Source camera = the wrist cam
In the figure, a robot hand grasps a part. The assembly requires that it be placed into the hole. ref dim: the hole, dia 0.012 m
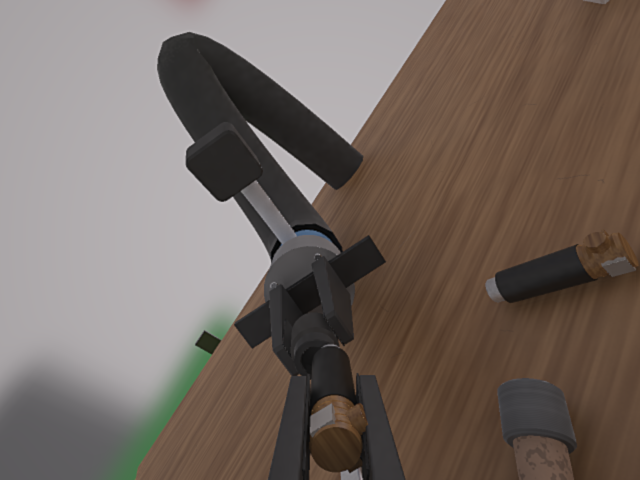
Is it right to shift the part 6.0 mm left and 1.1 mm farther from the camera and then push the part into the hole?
No. Tilt the part's back end 3° right and 3° farther from the camera, pivoting on its leading end. Then make that move, and push it straight in.
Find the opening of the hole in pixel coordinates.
(316, 360)
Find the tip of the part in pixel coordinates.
(330, 356)
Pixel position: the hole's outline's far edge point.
(317, 373)
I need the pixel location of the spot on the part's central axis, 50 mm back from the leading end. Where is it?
(336, 447)
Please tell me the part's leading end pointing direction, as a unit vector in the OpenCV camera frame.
[0.00, -0.12, 0.99]
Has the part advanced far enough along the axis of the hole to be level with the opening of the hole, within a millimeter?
yes
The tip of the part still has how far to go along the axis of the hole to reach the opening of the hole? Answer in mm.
0.5 mm
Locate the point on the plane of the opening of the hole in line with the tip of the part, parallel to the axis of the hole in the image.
(330, 356)
